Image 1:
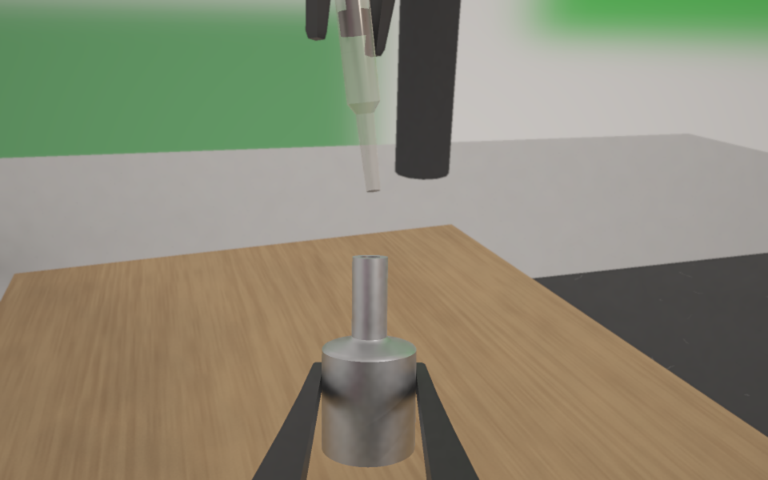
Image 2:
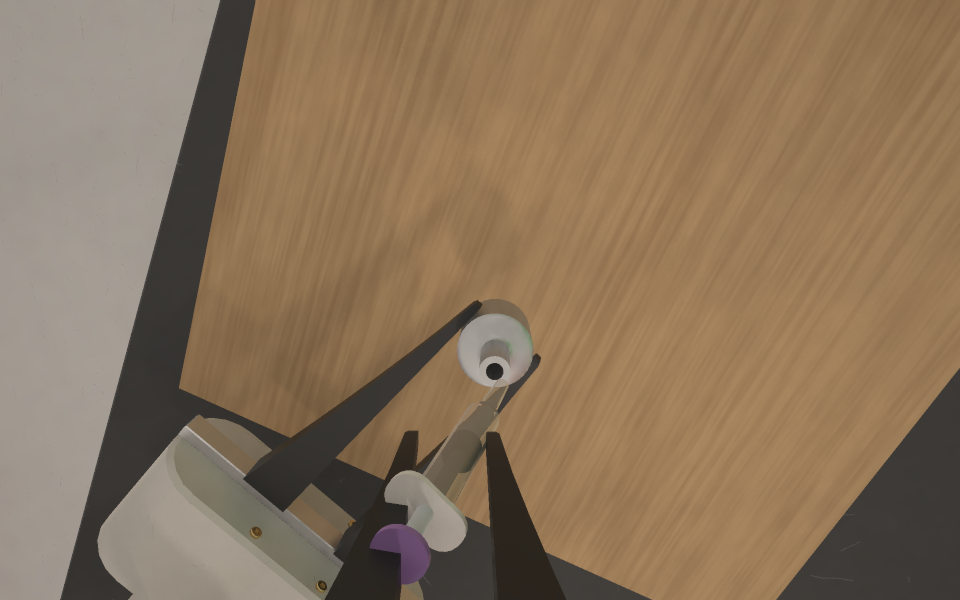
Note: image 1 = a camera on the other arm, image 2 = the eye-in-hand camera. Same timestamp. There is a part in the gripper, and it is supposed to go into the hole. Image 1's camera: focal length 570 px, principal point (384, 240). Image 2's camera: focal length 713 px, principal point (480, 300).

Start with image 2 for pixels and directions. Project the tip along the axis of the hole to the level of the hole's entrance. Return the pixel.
(501, 367)

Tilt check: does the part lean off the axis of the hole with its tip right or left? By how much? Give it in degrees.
right, 12°

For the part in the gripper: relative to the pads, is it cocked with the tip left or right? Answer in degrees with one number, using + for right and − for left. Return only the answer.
15

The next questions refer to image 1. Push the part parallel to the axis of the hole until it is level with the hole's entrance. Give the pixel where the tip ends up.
(372, 256)

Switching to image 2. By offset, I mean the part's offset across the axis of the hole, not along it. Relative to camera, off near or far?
Near

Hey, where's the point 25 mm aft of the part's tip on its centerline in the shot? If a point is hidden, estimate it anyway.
(482, 417)

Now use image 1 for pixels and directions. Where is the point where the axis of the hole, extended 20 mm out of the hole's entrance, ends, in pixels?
(370, 185)

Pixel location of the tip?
(373, 191)

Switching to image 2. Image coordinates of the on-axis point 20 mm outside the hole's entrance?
(494, 390)

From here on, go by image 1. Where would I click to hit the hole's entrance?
(370, 256)

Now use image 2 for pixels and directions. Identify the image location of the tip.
(501, 385)

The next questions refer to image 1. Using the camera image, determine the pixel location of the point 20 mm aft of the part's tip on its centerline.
(365, 119)

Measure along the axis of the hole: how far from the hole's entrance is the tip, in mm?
18.6 mm

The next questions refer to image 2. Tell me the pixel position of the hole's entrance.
(494, 371)

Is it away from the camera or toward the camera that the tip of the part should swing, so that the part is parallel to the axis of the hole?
away

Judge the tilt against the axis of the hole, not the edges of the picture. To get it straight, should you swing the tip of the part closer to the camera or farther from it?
farther
